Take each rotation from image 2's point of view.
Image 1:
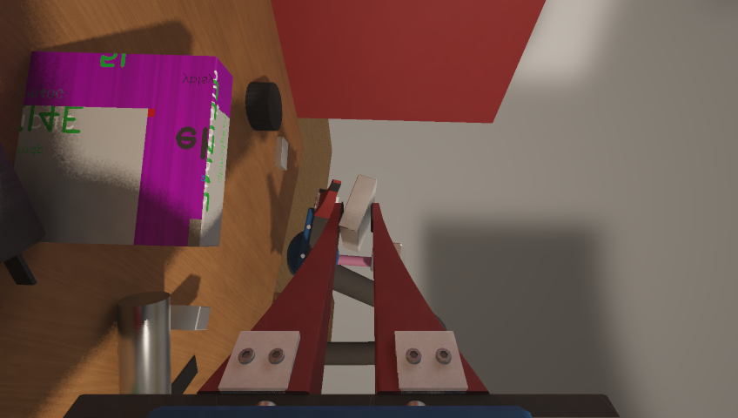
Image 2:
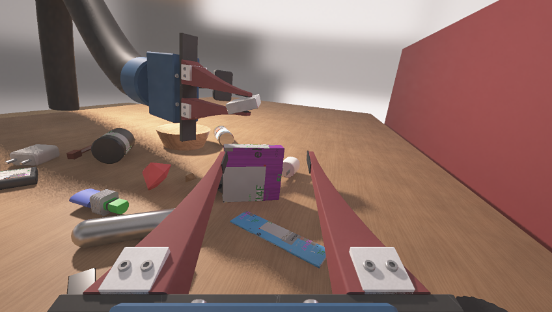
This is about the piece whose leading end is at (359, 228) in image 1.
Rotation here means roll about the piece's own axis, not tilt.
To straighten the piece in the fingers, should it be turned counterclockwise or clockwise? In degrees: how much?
19.0° clockwise
